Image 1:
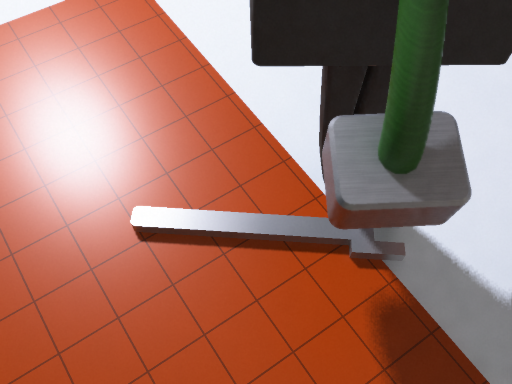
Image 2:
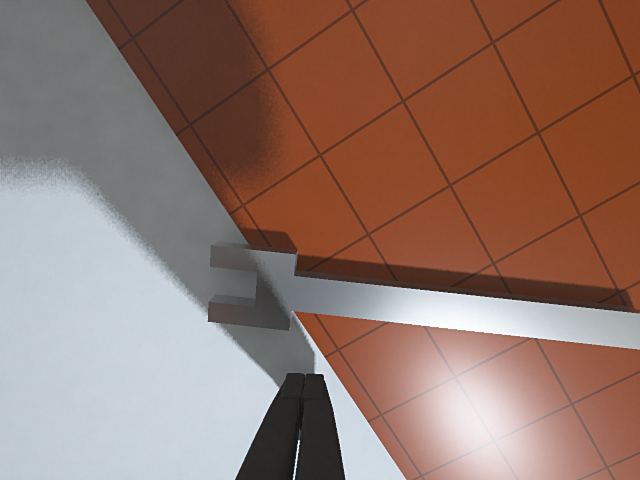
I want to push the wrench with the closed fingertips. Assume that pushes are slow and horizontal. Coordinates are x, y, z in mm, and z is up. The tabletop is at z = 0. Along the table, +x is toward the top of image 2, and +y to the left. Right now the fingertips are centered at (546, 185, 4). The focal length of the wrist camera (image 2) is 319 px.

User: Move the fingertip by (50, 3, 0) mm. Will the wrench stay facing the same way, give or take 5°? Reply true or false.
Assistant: false

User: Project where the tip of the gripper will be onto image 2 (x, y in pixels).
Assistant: (297, 276)

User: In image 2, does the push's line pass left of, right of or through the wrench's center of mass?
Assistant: Left of it

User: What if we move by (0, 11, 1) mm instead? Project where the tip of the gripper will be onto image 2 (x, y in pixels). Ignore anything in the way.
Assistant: (278, 394)

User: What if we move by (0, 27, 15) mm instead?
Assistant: (227, 418)

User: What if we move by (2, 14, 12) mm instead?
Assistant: (264, 408)

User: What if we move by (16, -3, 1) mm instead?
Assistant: (313, 358)
